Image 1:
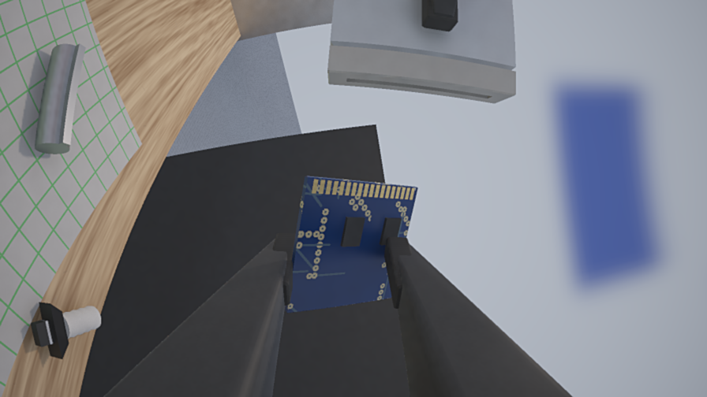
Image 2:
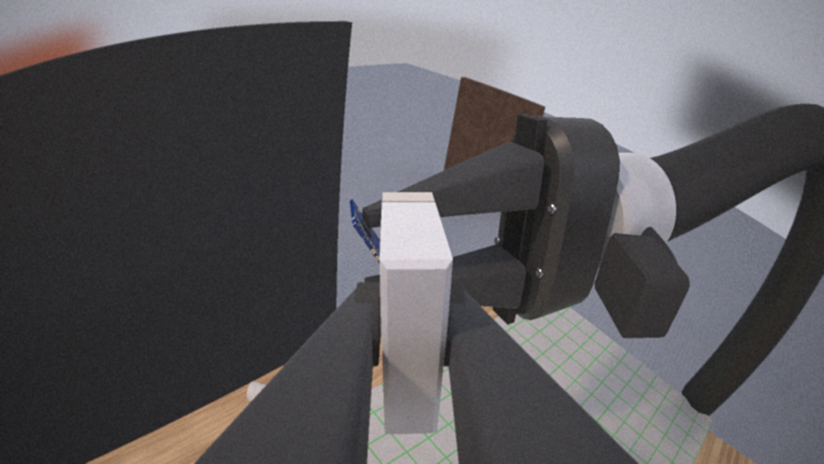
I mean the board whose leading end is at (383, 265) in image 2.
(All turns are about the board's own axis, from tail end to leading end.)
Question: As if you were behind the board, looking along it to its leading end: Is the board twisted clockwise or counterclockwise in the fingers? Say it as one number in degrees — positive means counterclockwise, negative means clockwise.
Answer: -31

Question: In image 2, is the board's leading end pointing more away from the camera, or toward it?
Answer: toward

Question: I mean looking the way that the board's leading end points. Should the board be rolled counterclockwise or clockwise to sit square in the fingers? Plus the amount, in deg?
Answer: counterclockwise, 31°

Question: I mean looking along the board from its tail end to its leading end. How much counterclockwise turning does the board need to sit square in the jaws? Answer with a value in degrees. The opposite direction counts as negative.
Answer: 31

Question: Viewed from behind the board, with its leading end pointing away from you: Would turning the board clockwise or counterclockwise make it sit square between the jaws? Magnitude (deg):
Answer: counterclockwise, 31°
